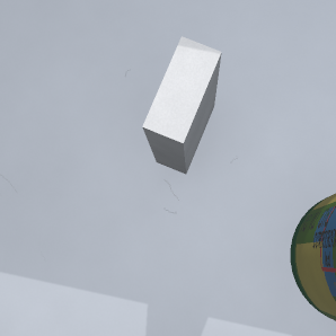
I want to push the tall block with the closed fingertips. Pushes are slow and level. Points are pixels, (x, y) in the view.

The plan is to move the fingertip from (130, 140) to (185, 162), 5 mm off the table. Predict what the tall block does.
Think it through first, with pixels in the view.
In the view, it goes mostly right.
The center of mass is at (184, 115). Projected to the push's height, it's at (185, 132).
The push's line passes below the center of mass.
Pushing right, below the center of mass, turns it counterclockwise.
Answer: It slides, and turns counterclockwise by about 45° (seen from above).
